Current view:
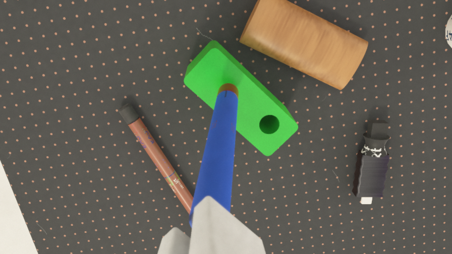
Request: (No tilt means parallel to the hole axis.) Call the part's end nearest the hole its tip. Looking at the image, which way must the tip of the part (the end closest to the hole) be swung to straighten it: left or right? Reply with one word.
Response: left
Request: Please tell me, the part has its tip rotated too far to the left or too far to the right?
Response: Too far to the right.
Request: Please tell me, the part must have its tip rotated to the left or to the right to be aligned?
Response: To the left.
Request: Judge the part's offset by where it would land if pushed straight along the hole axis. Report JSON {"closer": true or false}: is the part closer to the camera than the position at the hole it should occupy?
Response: {"closer": true}
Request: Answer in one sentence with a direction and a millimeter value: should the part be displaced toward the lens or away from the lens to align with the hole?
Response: It should be displaced 29.6 mm away from the lens.
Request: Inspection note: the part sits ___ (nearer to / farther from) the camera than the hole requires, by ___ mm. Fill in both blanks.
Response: Nearer to, 29.6 mm
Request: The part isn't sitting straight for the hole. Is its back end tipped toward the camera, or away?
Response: Away
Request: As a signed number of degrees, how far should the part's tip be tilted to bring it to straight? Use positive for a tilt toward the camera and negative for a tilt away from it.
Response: -2°
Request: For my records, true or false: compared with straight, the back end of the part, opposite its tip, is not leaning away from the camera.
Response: False
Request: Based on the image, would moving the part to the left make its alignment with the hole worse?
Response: Yes
